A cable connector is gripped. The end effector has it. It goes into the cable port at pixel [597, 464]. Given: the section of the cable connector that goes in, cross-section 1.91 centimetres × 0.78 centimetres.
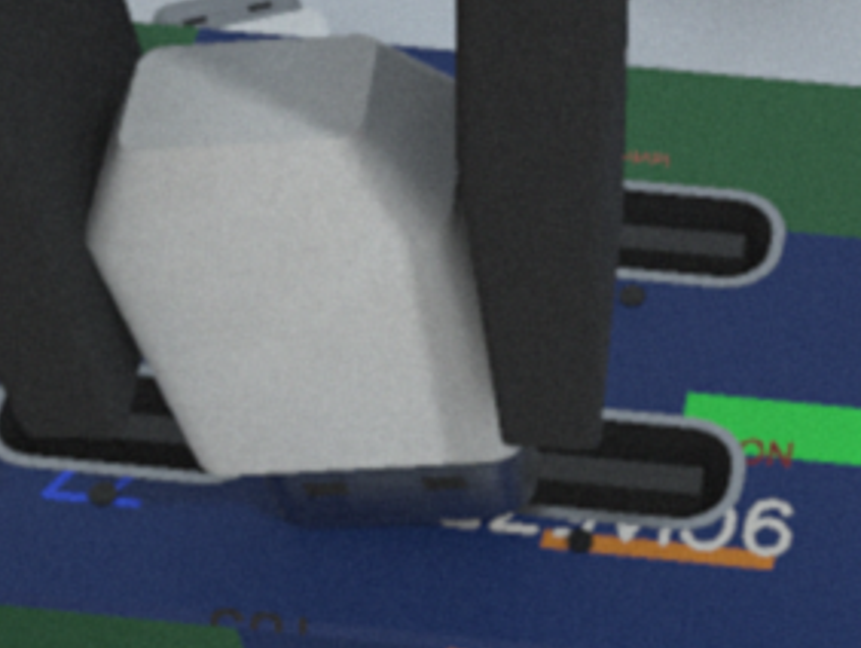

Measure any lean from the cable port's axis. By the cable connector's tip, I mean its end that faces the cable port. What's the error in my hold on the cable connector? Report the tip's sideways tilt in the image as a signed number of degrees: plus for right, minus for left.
7°
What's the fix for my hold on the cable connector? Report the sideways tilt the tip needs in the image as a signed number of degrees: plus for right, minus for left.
-7°
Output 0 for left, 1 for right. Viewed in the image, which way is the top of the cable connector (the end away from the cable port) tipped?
0
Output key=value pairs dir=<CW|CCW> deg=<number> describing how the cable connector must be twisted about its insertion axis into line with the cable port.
dir=CW deg=5
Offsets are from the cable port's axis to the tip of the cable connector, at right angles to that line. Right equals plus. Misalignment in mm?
-13.6 mm
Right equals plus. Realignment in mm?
13.6 mm
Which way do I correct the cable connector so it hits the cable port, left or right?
right
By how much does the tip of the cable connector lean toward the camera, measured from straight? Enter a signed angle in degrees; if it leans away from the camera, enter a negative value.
2°
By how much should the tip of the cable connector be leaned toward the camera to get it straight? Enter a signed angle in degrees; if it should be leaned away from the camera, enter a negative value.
-2°
